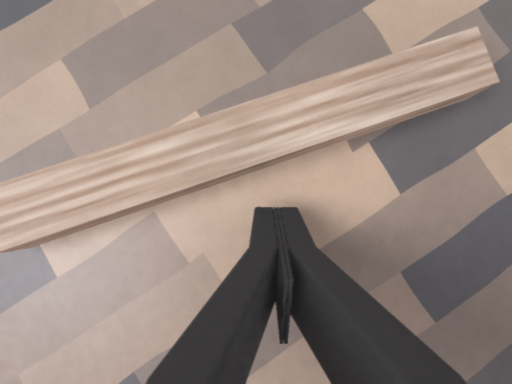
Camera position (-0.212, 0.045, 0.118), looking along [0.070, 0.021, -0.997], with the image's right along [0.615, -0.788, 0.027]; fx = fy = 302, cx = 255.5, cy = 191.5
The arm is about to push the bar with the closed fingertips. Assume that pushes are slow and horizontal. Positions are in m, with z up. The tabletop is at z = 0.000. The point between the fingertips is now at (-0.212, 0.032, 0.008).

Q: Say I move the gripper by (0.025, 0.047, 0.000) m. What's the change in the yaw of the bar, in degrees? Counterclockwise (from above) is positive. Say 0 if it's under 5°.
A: -20

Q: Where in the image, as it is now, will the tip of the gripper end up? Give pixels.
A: (217, 103)
